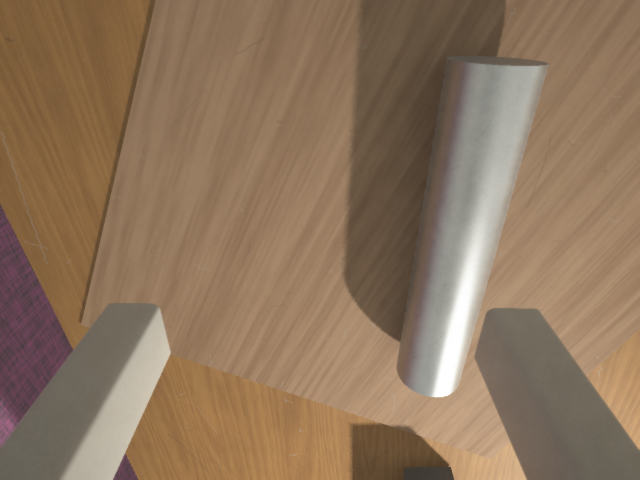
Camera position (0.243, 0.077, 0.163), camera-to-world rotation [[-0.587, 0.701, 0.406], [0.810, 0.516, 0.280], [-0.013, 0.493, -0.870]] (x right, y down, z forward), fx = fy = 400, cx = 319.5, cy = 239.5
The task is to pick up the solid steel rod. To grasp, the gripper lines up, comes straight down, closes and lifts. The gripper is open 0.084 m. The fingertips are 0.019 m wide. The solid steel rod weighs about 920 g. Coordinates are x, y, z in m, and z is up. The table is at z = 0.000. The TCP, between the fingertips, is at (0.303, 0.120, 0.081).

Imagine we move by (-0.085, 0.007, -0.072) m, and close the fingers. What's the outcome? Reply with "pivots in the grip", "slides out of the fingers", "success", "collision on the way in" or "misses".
pivots in the grip

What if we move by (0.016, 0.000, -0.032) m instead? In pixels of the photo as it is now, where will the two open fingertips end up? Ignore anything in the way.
(179, 292) and (415, 295)

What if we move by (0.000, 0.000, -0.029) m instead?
(197, 268) and (449, 272)

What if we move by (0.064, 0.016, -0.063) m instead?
(186, 333) and (359, 336)
